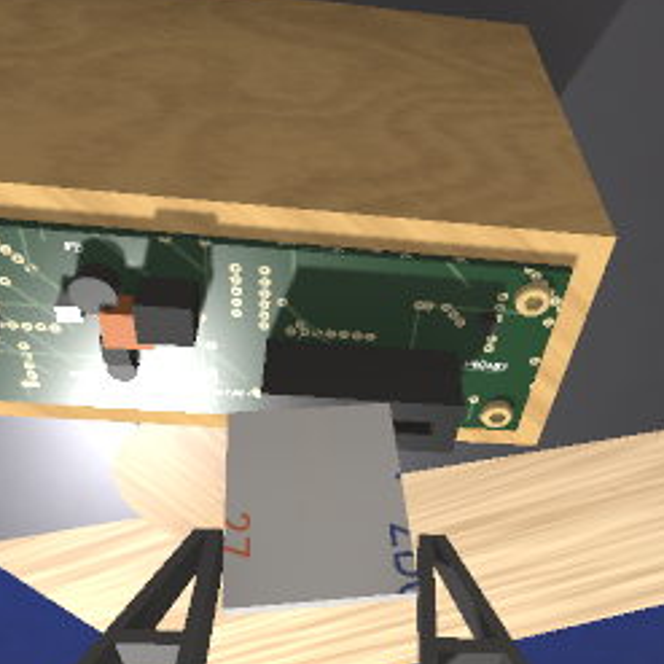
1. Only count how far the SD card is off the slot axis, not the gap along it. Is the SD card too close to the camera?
Yes.
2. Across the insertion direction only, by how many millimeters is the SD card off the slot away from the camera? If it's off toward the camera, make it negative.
-12.0 mm
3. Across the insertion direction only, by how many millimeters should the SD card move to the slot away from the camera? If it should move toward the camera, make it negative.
+12.0 mm
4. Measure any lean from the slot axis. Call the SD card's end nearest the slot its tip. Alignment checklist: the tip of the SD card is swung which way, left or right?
left
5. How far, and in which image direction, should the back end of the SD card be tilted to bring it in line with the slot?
4.8° to the left
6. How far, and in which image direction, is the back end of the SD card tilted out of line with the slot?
4.8° to the right
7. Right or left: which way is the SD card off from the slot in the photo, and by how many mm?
Left, 8.2 mm
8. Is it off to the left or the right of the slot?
left
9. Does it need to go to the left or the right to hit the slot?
right
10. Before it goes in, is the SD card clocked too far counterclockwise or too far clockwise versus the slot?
counterclockwise
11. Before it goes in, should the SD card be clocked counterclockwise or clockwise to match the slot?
clockwise
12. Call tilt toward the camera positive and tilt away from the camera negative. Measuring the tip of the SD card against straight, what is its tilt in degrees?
+2.1°
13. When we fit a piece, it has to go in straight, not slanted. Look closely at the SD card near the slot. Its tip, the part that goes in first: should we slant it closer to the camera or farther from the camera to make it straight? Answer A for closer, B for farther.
B
